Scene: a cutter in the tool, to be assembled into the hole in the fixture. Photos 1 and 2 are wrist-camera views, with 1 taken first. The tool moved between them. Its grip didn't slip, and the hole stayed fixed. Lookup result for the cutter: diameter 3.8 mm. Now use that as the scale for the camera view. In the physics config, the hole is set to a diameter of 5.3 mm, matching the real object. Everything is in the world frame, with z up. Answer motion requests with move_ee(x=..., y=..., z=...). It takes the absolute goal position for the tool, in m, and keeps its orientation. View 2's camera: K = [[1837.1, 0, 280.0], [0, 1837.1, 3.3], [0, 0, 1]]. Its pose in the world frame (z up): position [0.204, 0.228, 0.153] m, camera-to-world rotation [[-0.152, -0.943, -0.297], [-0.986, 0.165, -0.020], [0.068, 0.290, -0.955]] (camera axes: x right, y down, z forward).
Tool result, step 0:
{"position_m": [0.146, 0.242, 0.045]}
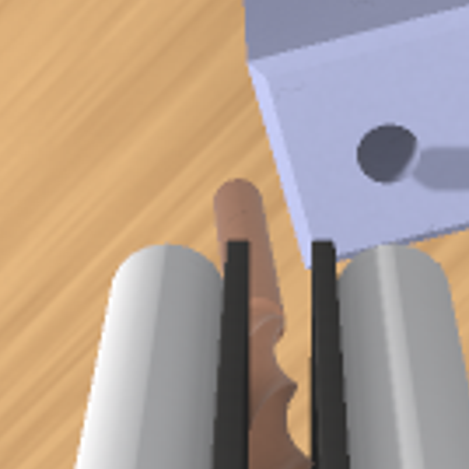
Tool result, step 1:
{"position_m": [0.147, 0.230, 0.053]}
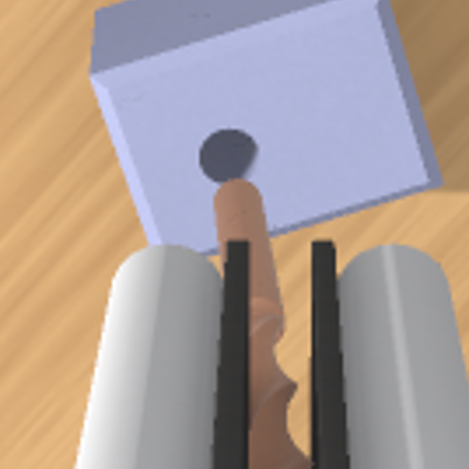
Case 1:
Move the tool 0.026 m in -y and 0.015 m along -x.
move_ee(x=0.132, y=0.204, z=0.053)

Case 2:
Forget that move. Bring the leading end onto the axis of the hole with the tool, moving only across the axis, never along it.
move_ee(x=0.144, y=0.230, z=0.053)

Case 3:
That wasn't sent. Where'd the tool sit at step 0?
[0.146, 0.242, 0.045]
